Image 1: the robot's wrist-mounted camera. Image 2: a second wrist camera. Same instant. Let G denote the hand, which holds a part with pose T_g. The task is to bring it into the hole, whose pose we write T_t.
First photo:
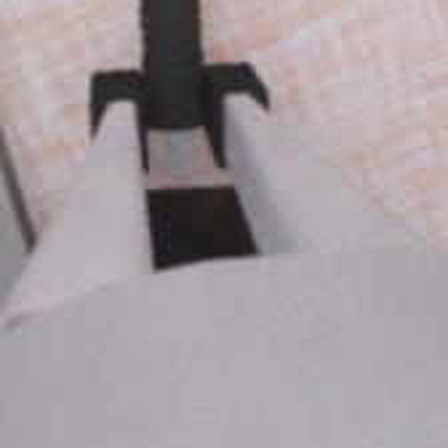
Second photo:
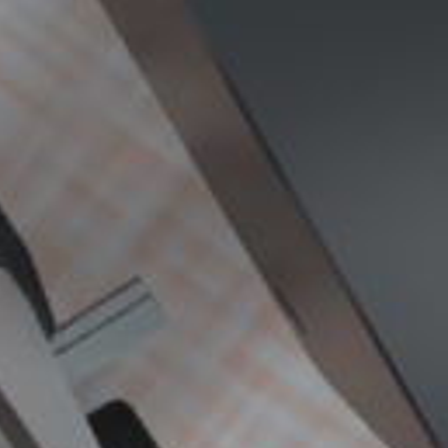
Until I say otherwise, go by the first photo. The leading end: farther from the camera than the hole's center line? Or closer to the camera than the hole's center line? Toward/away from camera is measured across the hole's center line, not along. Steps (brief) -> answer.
The first photo: leading end at (177, 172), hole at (142, 206)
The second photo: leading end at (154, 298), hole at (291, 312)
Let g be the gap along the axis, d the offset away from the first photo's camera, and s the offset to the right in the first photo
s ≈ 7.5 mm
In the first photo it looks 6.6 mm out along the axis: 0.89 g + 0.46 d - 0.01 s = 6.6
In the second photo it looks 8.1 mm out along the axis: 1.0 g + 0.07 d - 0.03 s = 8.1
Solving: g = 8.5 mm, d = -1.8 mm
Answer: Closer
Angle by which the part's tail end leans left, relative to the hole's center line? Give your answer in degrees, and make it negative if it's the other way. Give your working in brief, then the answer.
Leading end at (177, 172)
30 mm back along its center line: (171, 27)
If it were straight, that would be at (175, 29)
The difference has a component of 4.3 px left
At about 5.24 px/mm, that's 4.3 / 5.24 = 0.8 mm
Its tail end leans asin(0.8 / 30) = 2° that way, so its leading end points right
Answer: 2
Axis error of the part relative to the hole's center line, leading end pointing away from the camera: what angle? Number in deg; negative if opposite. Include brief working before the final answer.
If it were straight, the part would be seen about 65° from end-on
It's seen about 67° from end-on
Its tail end leans 67 - 65 = 2° farther from the camera, so its leading end points closer to the camera
Answer: -2
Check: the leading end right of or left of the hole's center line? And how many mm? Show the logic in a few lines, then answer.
Leading end at (177, 172), hole at (142, 206)
Gap along the axis ≈ 8.4 mm
Pushed straight in, it lands at (178, 209)
Its miss has a component of 36.0 px right
Scale that way ≈ 4.82 px/mm
Offset = 36.0 / 4.82 = 7.5 mm
Answer: Right, 7.5 mm
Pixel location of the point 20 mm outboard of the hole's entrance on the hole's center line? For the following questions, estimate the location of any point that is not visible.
(139, 116)
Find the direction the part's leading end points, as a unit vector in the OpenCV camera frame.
[0.04, 0.95, 0.31]
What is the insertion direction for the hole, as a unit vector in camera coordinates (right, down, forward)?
[0.01, 0.94, 0.35]
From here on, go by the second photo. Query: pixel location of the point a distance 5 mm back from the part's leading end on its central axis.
(97, 334)
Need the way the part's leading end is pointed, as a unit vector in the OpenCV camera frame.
[0.84, -0.53, -0.08]
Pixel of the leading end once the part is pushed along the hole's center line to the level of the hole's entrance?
(251, 238)
